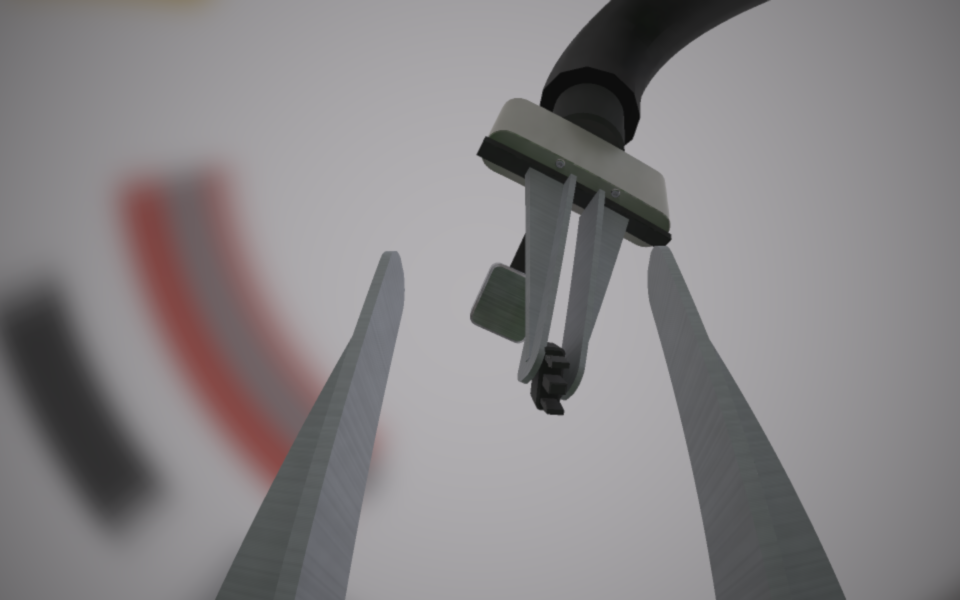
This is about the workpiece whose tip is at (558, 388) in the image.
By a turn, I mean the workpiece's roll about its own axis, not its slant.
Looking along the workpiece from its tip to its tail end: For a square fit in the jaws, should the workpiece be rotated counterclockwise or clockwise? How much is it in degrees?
20 degrees clockwise
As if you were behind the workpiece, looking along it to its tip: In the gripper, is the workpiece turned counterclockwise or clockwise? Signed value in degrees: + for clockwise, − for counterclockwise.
20
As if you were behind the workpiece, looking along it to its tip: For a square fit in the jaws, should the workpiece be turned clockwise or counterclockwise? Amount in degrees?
20 degrees counterclockwise
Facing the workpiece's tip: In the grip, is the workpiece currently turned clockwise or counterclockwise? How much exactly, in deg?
20 degrees counterclockwise
